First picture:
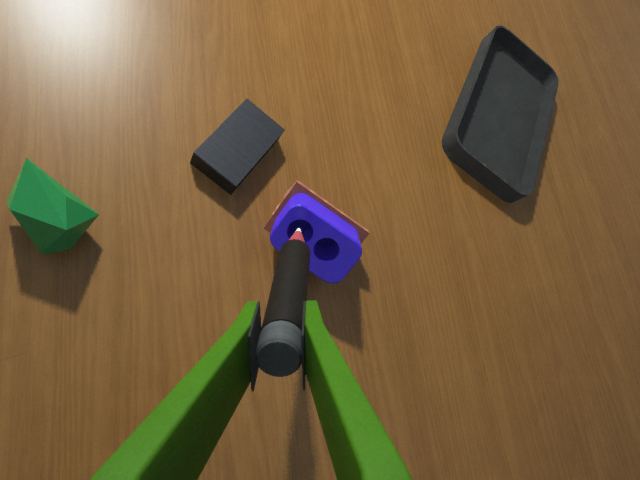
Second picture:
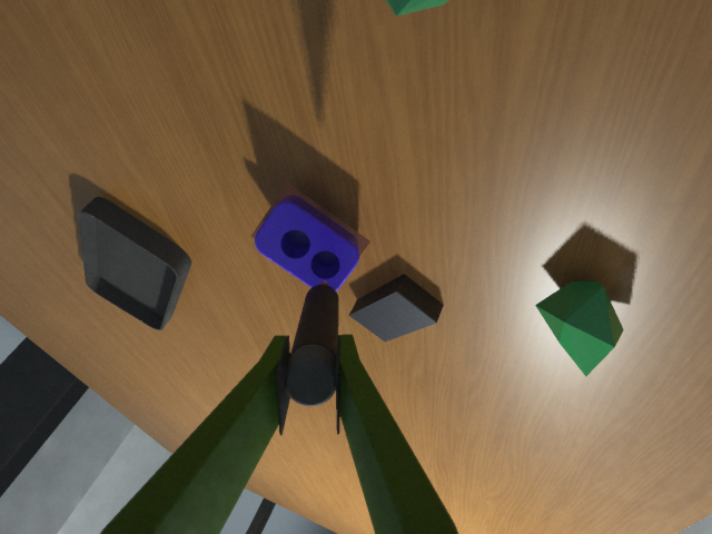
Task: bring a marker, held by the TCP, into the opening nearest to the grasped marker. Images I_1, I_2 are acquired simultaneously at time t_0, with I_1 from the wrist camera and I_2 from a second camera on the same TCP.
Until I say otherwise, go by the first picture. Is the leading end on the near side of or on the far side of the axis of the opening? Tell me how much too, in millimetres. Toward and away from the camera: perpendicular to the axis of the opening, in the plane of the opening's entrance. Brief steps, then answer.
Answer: The first picture: leading end at (298, 229), opening at (300, 232)
The second picture: leading end at (324, 282), opening at (325, 265)
Let g be the gap along the axis, d the offset away from the first picture's camera, and s the offset to the right in the first picture
s ≈ -1.0 mm
In the first picture it looks -1.6 mm out along the axis: 0.32 g + 0.95 d + 0.01 s = -1.6
In the second picture it looks 9.0 mm out along the axis: 0.26 g - 0.97 d + 0.03 s = 9.0
Solving: g = 12.6 mm, d = -5.9 mm
So: 5.9 mm to the near side
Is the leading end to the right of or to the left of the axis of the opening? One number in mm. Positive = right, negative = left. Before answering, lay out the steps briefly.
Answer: Leading end at (298, 229), opening at (300, 232)
Gap along the axis ≈ 12.6 mm
Pushed straight in, it lands at (299, 222)
Its miss has a component of 1.6 px left
Scale that way ≈ 1.63 px/mm
Offset = 1.6 / 1.63 = 1.0 mm
So: -1.0
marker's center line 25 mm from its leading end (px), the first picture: (296, 245)
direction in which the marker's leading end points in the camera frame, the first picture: [0.01, -0.37, 0.93]
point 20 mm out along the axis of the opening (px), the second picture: (323, 274)
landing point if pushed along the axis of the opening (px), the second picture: (325, 275)
